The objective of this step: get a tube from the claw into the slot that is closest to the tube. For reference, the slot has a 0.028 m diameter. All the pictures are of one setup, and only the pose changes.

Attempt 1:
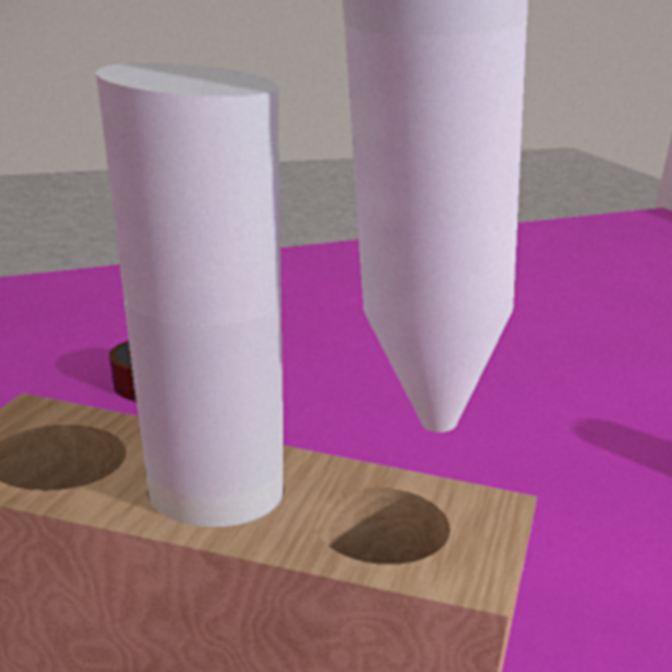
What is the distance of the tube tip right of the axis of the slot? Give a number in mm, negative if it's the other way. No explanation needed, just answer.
9.5
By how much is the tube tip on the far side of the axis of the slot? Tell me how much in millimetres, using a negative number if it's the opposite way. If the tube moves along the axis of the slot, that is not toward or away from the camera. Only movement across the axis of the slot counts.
10.1
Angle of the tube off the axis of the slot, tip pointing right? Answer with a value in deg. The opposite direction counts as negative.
6
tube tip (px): (439, 423)
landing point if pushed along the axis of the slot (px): (430, 501)
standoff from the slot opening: 18.9 mm

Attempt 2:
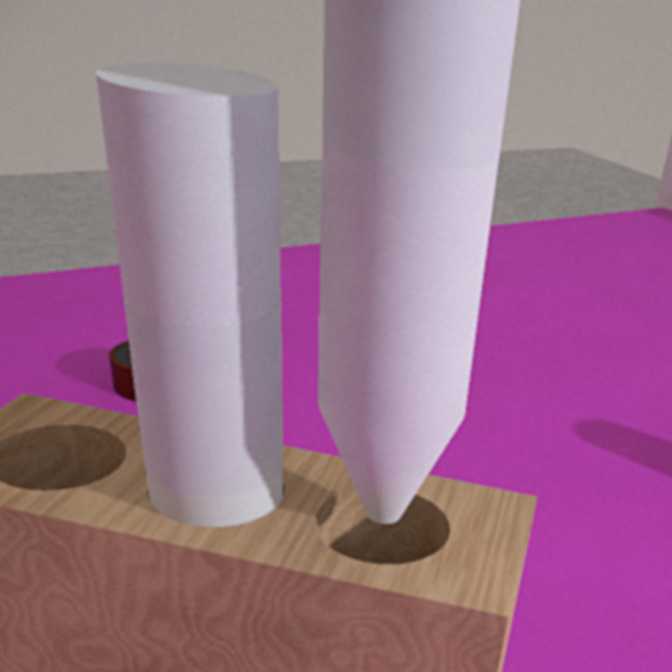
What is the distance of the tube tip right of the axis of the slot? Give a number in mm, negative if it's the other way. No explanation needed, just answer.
0.0
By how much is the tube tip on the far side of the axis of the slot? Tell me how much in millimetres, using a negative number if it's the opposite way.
0.0
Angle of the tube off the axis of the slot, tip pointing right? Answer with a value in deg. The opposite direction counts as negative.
0
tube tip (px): (383, 514)
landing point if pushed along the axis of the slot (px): (383, 523)
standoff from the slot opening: 2.4 mm

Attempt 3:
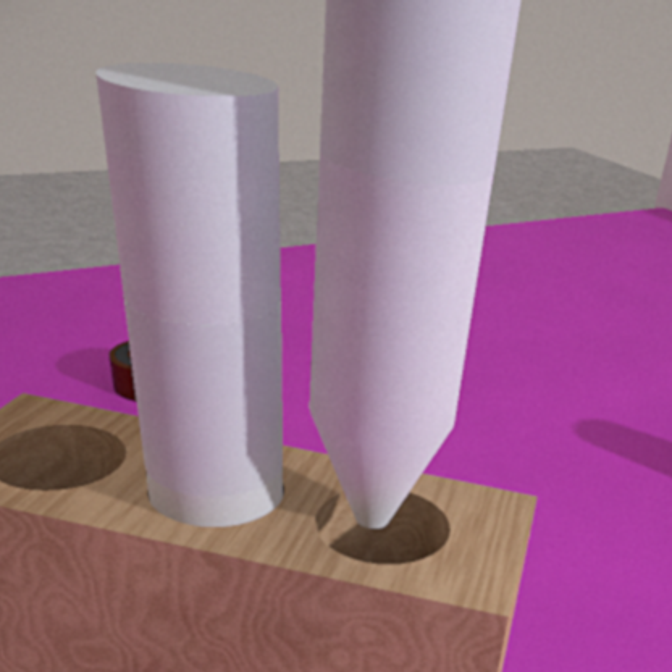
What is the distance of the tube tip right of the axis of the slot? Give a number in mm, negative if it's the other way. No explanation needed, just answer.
-2.3
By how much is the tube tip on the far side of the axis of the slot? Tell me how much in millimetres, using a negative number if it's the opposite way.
1.1
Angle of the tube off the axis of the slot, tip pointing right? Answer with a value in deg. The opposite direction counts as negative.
-2
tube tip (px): (372, 518)
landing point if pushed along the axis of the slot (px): (371, 519)
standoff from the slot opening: 0.2 mm
